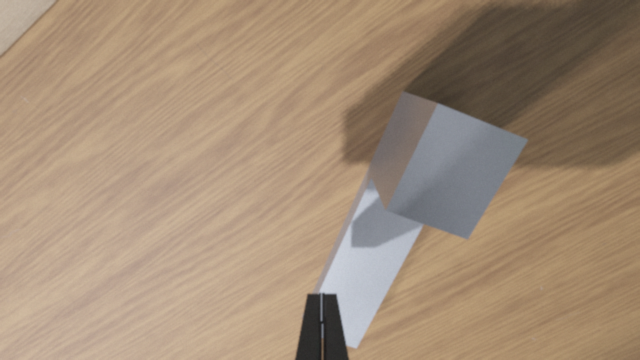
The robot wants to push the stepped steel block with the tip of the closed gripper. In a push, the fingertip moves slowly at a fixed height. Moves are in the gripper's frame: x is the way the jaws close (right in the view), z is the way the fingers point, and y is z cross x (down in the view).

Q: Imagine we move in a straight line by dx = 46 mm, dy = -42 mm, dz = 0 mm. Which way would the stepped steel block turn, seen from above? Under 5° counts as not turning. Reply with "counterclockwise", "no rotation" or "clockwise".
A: no rotation
